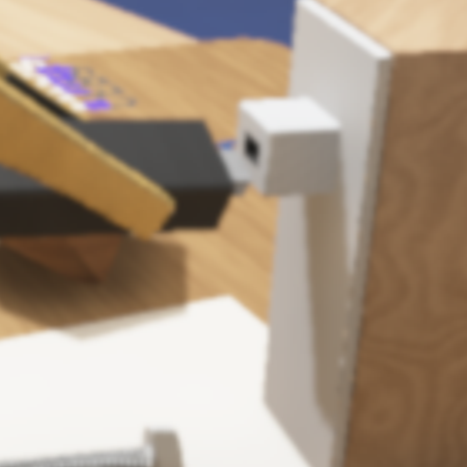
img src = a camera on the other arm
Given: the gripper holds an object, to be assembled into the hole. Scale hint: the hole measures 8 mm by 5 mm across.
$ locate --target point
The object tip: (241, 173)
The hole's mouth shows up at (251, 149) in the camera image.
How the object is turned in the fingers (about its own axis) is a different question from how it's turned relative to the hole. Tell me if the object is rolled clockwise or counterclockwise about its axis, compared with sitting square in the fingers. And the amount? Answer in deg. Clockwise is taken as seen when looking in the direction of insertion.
Unclear from this view: somewhere between 29° clockwise and 9° counterclockwise. A closer look or another angle would help.

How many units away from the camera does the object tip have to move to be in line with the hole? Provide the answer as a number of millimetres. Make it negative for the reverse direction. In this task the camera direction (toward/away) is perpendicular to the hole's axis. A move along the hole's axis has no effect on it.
2.5

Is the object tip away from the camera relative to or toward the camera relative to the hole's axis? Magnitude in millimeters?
Toward, 2.5 mm

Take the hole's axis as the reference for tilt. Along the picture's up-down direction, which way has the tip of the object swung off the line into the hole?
Downward

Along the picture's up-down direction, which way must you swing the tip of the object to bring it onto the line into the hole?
Upward

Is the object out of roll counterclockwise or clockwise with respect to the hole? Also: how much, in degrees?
Unclear from this view: probably between 34° clockwise and 4° counterclockwise. I'd look again from closer, or from another side.

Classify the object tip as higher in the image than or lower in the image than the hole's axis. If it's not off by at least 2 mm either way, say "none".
Lower

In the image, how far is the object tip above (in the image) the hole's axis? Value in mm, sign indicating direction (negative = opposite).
-4.4

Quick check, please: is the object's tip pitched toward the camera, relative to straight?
No
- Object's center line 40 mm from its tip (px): (36, 177)
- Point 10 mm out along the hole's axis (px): (201, 152)
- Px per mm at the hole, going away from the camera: 1.9
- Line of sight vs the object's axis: 62°
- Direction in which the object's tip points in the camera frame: [0.87, -0.06, 0.49]
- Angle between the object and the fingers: 32°
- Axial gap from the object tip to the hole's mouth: 3.3 mm
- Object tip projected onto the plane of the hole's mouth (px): (258, 172)
